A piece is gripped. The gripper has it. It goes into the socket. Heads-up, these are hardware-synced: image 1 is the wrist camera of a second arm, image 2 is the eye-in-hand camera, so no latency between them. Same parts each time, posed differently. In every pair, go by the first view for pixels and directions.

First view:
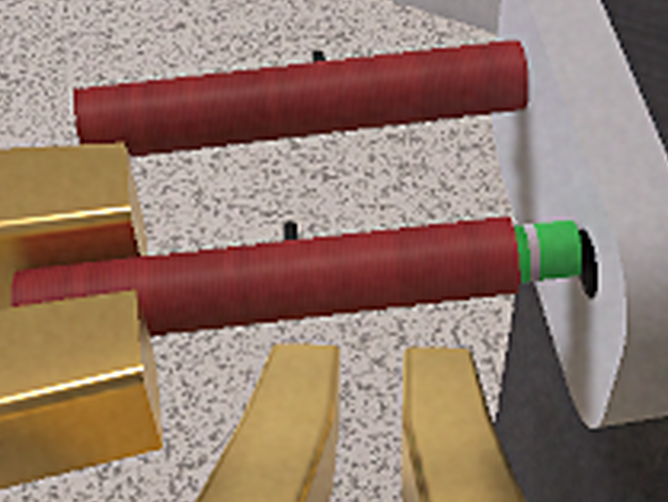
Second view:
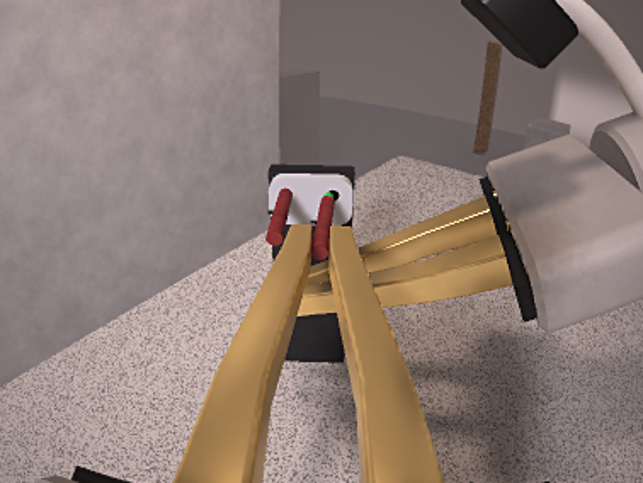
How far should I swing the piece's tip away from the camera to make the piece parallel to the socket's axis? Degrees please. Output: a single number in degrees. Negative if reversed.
4
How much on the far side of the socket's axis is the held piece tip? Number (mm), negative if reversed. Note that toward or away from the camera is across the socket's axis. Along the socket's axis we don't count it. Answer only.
1.8

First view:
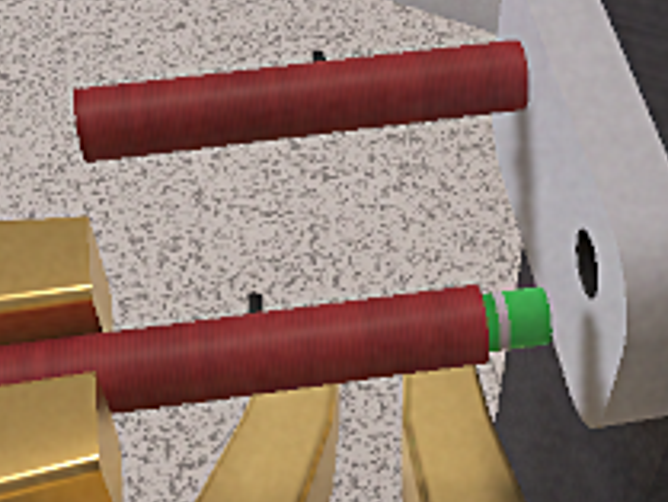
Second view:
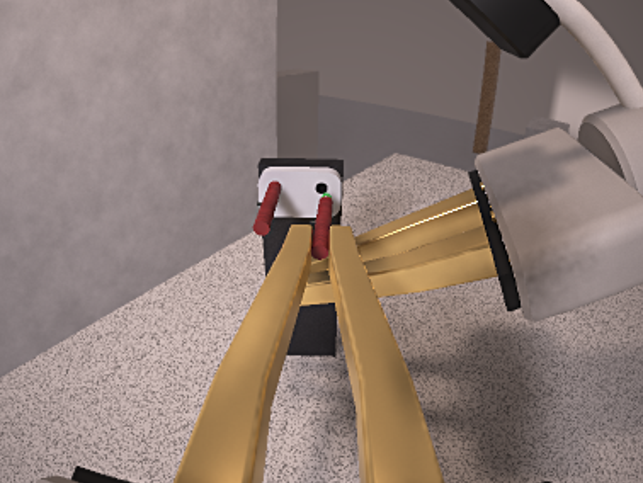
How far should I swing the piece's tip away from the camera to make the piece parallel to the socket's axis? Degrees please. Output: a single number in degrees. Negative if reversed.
3
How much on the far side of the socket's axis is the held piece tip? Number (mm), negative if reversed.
1.0
